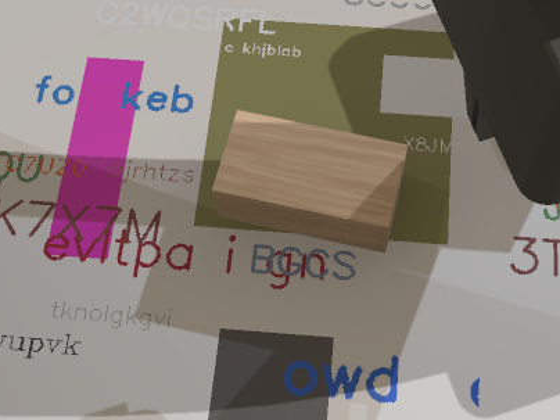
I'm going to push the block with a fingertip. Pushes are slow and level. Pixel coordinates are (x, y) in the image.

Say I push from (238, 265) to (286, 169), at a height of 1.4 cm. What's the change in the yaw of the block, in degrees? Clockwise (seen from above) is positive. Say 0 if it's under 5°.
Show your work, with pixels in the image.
In the image, it goes mostly up.
The center of mass is at (311, 181).
The push's line passes left of the center of mass.
Pushing up, left of the center of mass, turns it clockwise.
Answer: 38
